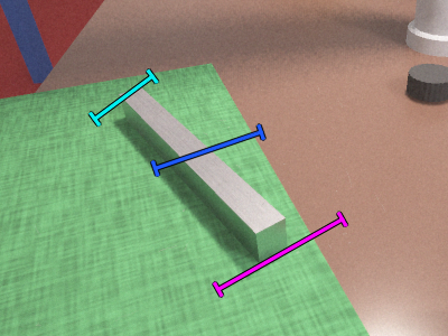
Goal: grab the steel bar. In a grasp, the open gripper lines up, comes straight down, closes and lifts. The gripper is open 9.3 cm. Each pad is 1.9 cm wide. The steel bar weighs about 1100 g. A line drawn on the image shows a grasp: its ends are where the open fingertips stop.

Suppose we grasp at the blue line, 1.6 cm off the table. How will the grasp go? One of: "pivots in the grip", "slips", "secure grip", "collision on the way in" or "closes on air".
secure grip
